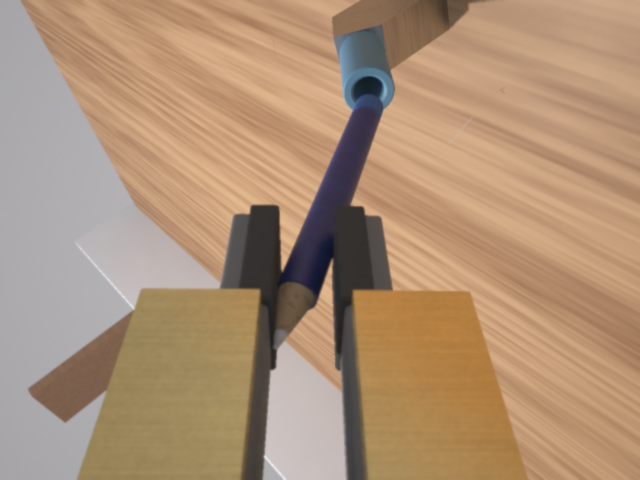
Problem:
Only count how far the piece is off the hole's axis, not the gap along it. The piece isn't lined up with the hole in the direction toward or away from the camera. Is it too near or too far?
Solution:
Too far

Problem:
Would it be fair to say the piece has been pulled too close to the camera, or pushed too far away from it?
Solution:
pushed

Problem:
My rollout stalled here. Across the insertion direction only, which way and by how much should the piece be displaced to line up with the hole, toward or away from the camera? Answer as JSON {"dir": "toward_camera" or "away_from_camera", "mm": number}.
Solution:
{"dir": "toward_camera", "mm": 1.3}

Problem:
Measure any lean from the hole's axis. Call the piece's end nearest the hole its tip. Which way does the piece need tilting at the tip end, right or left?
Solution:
Left

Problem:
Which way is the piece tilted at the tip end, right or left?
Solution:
Right

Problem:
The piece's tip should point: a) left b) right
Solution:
a
